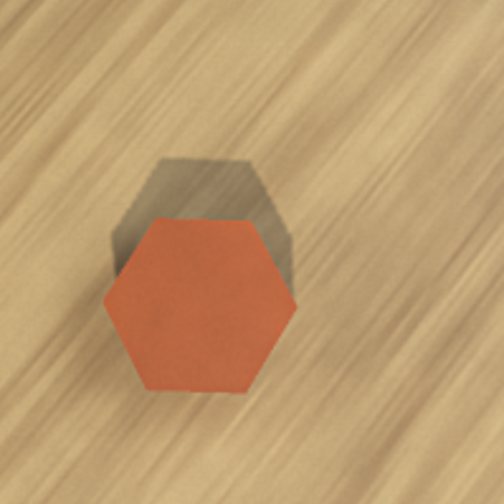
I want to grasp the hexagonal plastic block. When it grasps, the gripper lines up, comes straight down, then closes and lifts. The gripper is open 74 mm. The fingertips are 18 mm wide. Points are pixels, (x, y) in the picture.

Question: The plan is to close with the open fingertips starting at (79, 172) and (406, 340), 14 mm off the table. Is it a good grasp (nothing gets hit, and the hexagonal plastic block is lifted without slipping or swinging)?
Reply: Yes.
